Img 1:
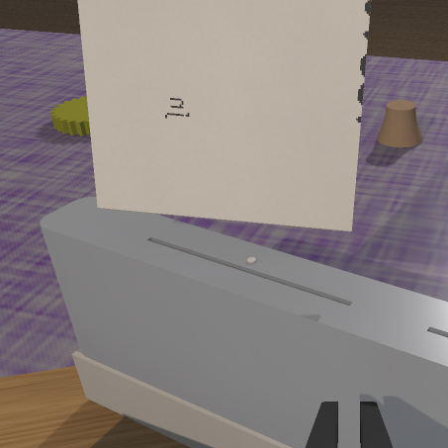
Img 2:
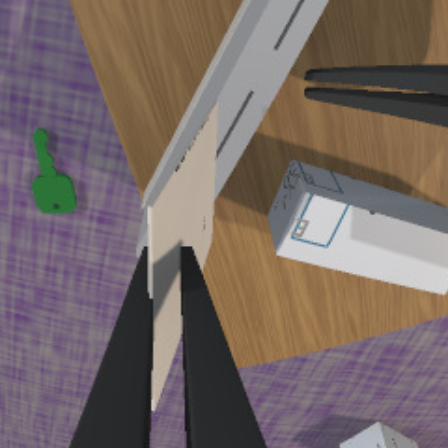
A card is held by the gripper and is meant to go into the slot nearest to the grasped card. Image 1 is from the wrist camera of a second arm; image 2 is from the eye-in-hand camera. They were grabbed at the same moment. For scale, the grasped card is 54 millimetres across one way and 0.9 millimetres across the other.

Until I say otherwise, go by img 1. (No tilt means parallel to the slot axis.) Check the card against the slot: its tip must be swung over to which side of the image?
Right
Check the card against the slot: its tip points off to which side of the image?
Left
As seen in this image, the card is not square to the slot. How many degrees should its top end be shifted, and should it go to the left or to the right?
7 degrees, to the left
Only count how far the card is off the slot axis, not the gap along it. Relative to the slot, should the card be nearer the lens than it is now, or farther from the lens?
Nearer
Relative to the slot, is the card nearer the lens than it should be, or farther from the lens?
Farther
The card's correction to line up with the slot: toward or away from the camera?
Toward
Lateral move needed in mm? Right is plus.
2.4 mm
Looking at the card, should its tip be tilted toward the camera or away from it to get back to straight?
away
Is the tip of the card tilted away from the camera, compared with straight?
No
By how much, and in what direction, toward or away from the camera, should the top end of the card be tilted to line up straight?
8° toward the camera
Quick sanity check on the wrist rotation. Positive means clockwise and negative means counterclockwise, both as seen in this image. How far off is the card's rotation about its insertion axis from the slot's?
-25°
